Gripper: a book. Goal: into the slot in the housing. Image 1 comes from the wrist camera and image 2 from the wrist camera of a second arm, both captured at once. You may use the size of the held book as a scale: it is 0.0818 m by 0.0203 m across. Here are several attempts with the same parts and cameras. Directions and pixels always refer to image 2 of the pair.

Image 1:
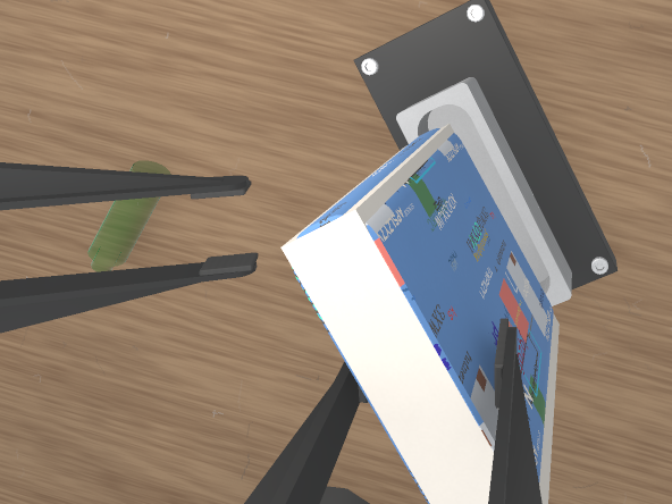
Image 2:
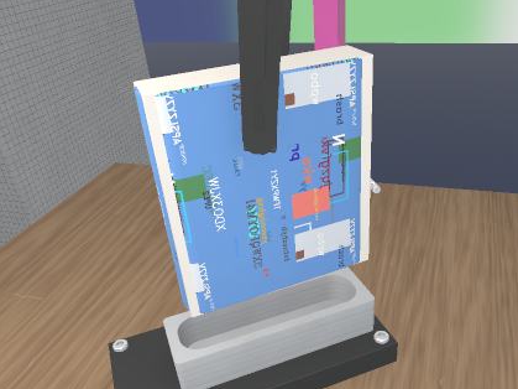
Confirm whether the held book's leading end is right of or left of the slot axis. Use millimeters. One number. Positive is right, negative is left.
4.3

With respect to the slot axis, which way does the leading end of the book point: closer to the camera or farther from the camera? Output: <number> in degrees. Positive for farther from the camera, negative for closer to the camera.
0

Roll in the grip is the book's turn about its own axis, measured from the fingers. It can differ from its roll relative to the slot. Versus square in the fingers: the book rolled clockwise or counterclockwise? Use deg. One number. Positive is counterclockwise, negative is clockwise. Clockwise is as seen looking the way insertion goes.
28

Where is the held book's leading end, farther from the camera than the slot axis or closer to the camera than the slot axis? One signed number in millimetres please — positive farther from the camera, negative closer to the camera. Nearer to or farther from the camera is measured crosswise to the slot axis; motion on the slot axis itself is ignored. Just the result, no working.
1.1

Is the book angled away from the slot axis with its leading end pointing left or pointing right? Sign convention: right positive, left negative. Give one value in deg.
0

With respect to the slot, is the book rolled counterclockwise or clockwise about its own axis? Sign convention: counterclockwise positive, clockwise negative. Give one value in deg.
2
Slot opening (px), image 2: [269, 309]
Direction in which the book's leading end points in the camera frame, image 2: [0.06, 0.84, 0.54]

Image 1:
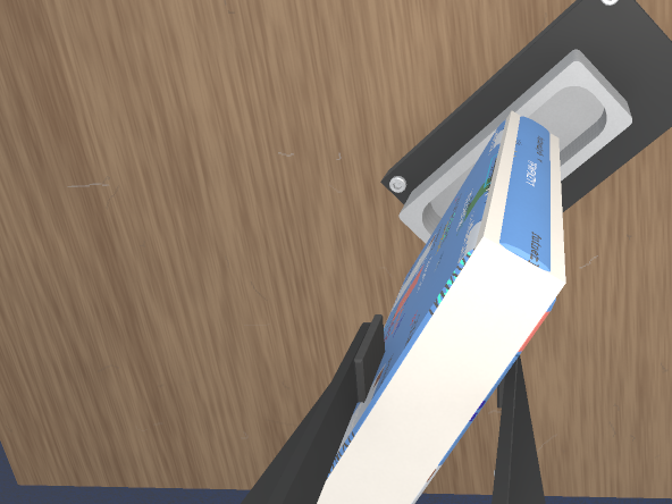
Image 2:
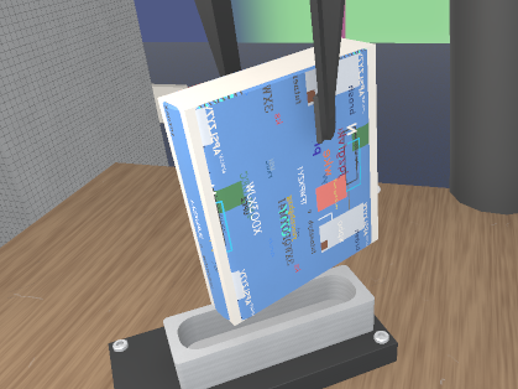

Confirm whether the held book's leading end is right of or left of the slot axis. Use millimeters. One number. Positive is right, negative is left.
14.4

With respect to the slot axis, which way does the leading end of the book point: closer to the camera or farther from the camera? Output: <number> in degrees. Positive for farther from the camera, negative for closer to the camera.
2

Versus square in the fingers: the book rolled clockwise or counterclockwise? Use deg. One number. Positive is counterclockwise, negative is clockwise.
-31

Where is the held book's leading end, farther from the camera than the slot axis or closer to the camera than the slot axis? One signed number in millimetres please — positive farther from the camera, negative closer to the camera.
5.5

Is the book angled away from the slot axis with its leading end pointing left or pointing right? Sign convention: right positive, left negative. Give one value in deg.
3

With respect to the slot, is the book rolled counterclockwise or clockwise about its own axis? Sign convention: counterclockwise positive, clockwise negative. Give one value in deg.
16
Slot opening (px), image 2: [269, 309]
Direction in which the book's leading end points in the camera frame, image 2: [0.10, 0.82, 0.56]
